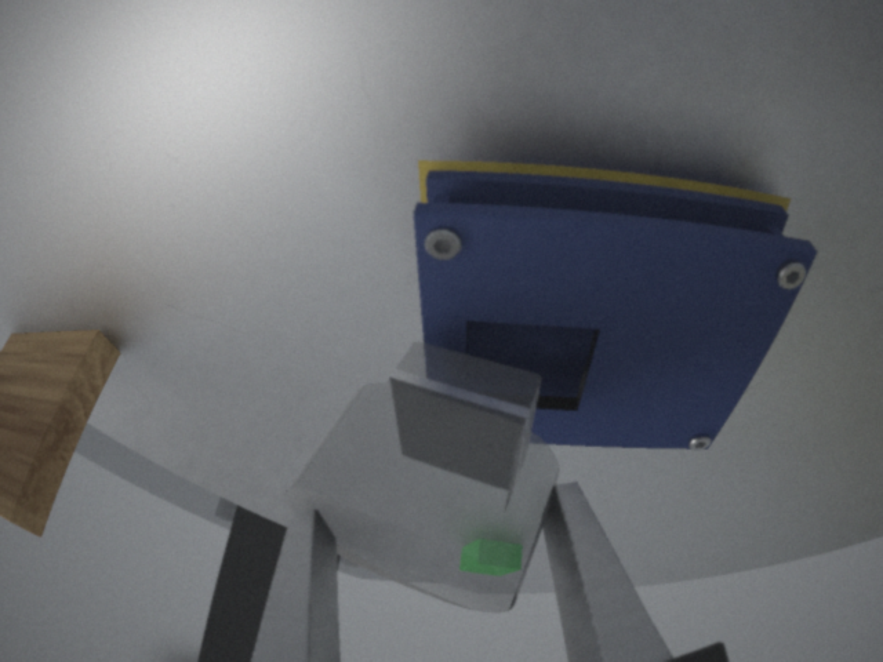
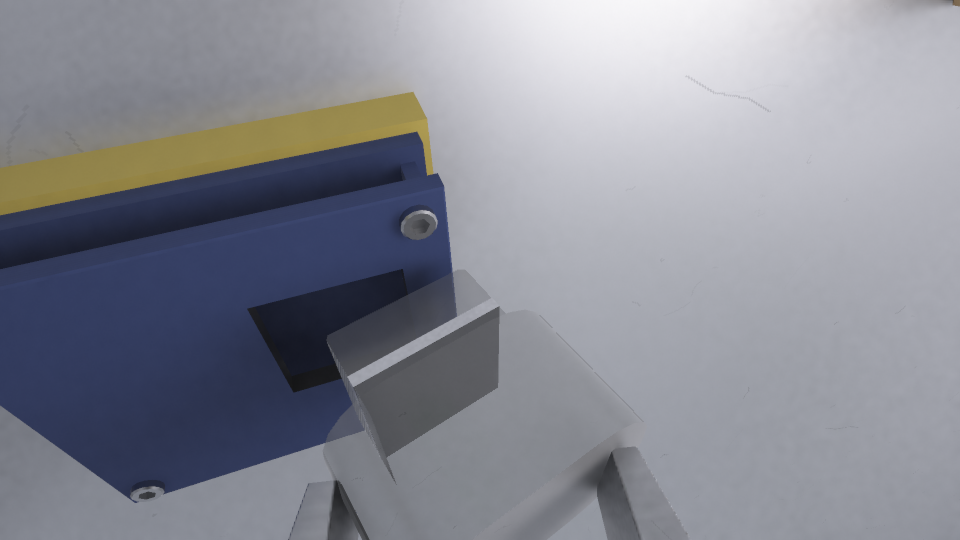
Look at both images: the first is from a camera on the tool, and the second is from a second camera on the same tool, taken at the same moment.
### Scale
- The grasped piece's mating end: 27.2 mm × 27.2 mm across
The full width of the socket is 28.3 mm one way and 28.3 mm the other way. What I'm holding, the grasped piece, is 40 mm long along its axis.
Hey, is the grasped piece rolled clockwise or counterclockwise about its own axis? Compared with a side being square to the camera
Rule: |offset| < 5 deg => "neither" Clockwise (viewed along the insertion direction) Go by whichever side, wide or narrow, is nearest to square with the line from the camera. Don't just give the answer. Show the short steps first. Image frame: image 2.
Across its leading end, its midline runs from (344, 376) to (461, 312)
Square to the camera, that would run from (349, 383) to (459, 304)
So it's rolled about 13° clockwise
=> clockwise

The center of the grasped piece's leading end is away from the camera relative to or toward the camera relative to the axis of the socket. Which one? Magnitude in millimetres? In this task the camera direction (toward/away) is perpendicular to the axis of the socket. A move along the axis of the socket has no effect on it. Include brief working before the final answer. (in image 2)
Image 2: leading end at (405, 342), socket at (344, 335)
Image 1: leading end at (475, 399), socket at (527, 370)
Let g be the gap along the axis, d the offset away from image 2's camera, and s the offset to the right in image 2
s ≈ 11.2 mm
In image 2 it looks 4.0 mm out along the axis: 0.77 g + 0.64 d - 0.04 s = 4.0
In image 1 it looks 6.4 mm out along the axis: 0.74 g - 0.67 d - 0.08 s = 6.4
Solving: g = 7.7 mm, d = -2.4 mm
=> toward, 2.4 mm

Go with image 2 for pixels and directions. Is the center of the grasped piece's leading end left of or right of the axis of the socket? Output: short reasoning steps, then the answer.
Leading end at (405, 342), socket at (344, 335)
Gap along the axis ≈ 7.7 mm
Pushed straight in, it lands at (397, 313)
Its miss has a component of 56.4 px right
Scale that way ≈ 5.05 px/mm
Offset = 56.4 / 5.05 = 11.2 mm
=> right

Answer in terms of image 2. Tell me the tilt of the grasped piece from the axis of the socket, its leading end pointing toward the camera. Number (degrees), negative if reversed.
+1

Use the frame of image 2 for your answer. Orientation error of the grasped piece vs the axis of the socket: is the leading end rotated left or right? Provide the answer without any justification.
left

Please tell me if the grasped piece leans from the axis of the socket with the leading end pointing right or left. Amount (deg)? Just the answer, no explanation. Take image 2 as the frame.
left, 16 deg
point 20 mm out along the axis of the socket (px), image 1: (526, 443)
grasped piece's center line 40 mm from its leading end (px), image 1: (395, 557)
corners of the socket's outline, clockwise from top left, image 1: (466, 320), (600, 329), (577, 411), (465, 404)
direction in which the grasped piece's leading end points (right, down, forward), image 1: [0.39, -0.62, 0.68]
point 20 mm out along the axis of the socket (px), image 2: (361, 420)
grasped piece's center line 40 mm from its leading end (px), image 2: (534, 522)
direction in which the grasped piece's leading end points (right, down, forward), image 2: [-0.57, -0.60, 0.56]
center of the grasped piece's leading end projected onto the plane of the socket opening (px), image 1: (478, 372)

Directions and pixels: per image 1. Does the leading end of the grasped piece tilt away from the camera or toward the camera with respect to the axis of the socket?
away

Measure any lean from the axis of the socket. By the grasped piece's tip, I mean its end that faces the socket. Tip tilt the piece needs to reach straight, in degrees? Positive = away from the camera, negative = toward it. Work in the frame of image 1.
-2°
